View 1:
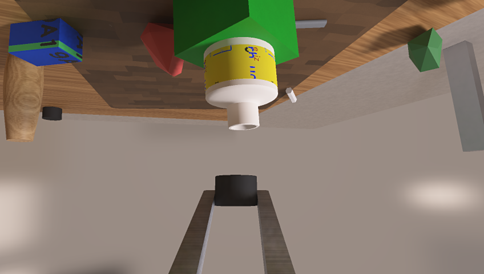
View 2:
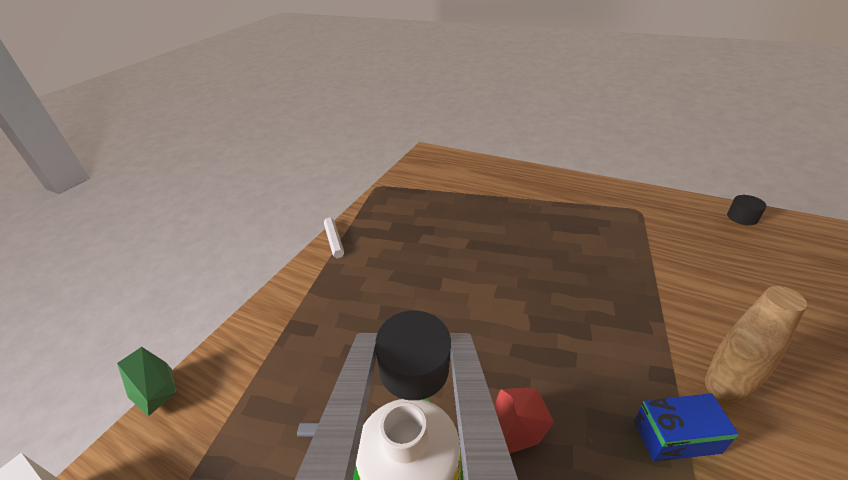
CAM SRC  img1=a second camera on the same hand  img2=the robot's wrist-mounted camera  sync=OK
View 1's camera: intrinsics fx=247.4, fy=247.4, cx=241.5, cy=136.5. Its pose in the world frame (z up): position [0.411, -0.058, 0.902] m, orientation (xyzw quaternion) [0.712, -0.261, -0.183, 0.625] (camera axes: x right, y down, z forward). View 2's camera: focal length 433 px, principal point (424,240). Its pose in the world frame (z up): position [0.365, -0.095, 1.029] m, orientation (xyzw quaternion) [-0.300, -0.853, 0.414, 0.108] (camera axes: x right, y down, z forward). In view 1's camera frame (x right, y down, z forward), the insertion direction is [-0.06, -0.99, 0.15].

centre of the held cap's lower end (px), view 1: (236,176)
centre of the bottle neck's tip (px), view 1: (243,127)
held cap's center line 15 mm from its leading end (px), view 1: (235,203)
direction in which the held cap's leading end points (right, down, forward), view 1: [0.00, -0.97, 0.23]
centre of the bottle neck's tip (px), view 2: (403,424)
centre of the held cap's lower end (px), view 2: (414,367)
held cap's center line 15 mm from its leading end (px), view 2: (413,342)
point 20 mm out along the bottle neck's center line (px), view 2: (397,394)
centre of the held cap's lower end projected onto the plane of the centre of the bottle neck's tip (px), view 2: (419,409)
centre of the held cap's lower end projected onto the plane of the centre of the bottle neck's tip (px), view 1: (233,129)
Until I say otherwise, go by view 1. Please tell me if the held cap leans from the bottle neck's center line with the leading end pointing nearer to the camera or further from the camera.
further
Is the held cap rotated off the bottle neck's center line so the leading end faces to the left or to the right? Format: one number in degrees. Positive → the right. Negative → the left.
+4
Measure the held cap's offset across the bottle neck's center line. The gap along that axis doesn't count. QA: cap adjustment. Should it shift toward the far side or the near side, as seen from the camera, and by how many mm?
Near side, 6 mm
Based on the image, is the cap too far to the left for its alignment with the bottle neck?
Yes
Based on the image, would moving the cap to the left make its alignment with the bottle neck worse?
Yes
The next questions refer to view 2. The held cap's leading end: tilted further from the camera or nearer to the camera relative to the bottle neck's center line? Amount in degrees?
further, 5 degrees
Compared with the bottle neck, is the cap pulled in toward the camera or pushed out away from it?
Pushed out
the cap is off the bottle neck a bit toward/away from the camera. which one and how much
away, 5 mm
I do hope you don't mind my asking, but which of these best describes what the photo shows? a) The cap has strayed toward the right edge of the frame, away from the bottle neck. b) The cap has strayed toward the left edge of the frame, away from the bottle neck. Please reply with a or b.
a
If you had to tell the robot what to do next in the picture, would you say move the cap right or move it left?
I'd say move it left.
